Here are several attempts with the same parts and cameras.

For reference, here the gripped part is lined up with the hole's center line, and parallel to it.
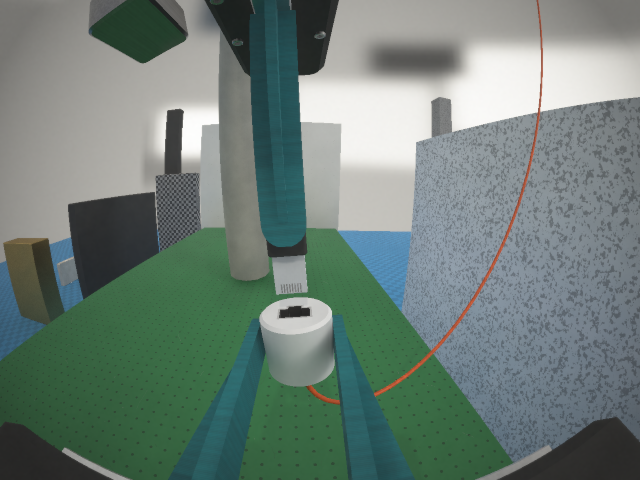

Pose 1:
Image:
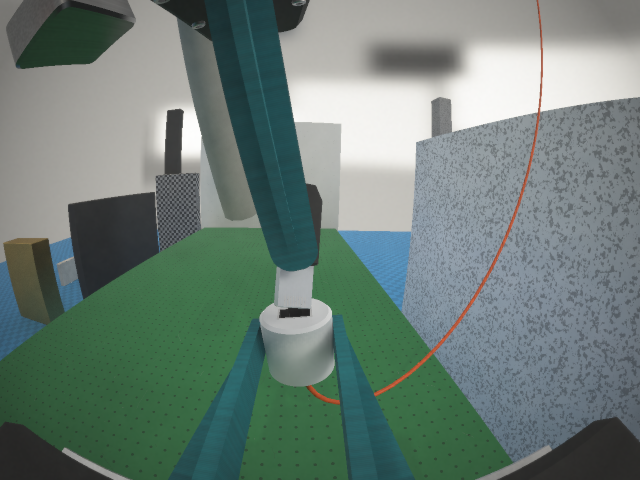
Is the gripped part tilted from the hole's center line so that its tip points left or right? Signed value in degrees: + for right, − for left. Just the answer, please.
-10
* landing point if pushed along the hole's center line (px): [294, 326]
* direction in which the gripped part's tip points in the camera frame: [-0.06, 0.98, -0.19]
